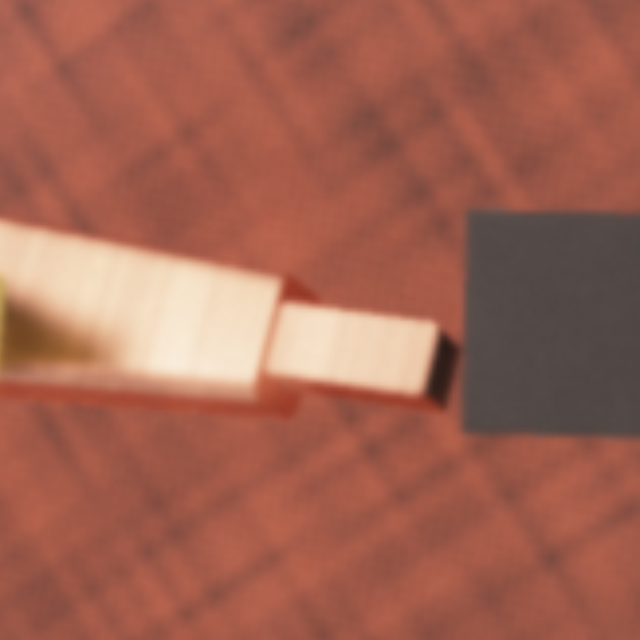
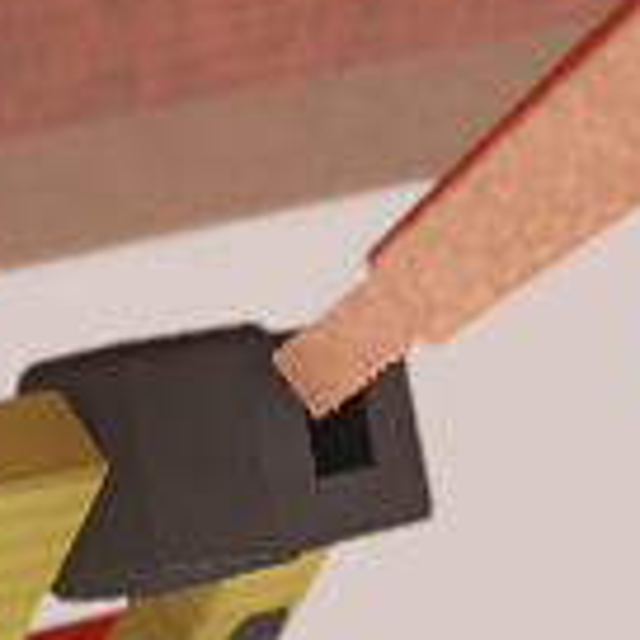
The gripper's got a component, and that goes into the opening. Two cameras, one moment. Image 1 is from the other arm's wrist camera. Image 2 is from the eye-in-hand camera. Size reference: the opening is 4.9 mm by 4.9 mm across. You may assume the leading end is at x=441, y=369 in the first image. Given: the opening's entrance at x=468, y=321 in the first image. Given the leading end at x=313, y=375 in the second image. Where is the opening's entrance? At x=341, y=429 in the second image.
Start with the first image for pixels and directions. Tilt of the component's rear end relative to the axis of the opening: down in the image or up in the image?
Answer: Up
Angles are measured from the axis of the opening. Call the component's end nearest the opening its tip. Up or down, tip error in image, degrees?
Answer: Down 6°
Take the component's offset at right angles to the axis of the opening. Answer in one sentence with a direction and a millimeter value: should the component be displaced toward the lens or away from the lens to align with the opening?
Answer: It should be displaced 3.5 mm toward the lens.
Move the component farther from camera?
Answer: No
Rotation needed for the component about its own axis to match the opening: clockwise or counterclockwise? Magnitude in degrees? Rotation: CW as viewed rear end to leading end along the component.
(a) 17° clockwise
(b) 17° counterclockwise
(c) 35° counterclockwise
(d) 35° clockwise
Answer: a
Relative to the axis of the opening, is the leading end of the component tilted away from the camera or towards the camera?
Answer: Towards
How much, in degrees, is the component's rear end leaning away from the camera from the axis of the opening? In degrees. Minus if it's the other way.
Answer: 21
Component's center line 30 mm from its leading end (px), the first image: x=47, y=314
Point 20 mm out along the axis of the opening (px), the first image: x=140, y=314
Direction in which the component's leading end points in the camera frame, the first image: [0.89, 0.11, -0.44]
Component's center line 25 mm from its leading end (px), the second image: x=594, y=144
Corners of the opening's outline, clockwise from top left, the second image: x=304, y=394, x=363, y=383, x=378, y=463, x=319, y=476
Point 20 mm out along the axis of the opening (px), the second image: x=583, y=387
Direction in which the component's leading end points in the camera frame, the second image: [-0.60, 0.61, 0.52]
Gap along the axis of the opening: 0.17 cm
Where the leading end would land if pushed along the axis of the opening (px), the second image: x=294, y=378
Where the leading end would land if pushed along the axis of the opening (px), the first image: x=469, y=369
